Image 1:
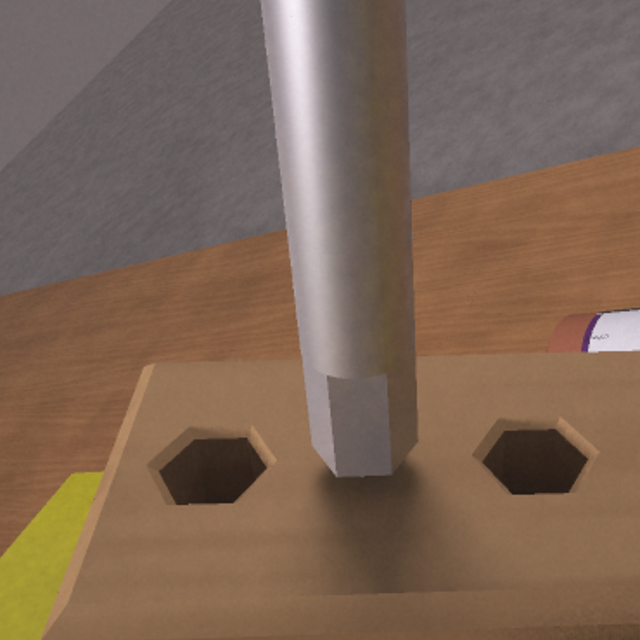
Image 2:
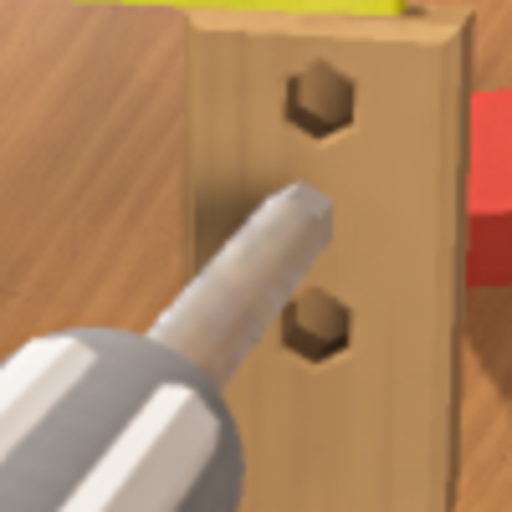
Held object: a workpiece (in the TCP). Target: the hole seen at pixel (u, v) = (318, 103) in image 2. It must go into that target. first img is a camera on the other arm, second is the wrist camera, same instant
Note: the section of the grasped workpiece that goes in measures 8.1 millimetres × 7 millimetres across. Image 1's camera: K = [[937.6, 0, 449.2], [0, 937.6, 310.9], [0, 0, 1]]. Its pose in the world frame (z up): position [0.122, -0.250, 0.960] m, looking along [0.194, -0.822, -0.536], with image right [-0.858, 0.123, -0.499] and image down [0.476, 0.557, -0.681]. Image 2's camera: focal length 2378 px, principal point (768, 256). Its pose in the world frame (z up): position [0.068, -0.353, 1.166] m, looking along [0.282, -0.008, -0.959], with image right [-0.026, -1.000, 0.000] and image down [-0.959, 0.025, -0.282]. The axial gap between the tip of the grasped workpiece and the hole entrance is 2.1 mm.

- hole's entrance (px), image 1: (211, 462)
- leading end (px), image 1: (365, 448)
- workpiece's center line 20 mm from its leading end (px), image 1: (349, 219)
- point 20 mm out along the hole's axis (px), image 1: (168, 243)
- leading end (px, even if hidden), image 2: (302, 216)
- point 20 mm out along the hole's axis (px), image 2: (284, 137)
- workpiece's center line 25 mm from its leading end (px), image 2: (257, 271)
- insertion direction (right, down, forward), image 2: [-0.01, -0.24, 0.97]
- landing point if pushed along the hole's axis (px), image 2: (305, 212)
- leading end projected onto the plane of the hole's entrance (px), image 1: (367, 468)
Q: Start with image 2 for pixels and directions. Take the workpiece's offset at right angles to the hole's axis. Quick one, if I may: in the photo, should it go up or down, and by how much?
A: Up, 12.2 mm
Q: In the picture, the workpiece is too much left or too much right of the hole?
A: Too much left
